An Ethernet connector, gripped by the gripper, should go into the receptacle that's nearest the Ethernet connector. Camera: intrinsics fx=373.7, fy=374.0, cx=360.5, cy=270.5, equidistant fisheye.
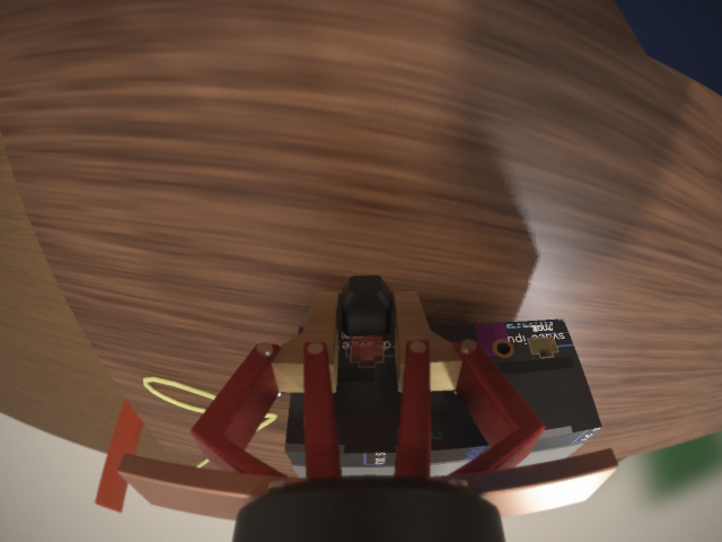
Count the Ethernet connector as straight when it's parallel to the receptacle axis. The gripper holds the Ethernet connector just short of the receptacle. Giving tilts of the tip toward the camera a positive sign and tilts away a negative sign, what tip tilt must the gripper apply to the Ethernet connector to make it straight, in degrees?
-7.8°
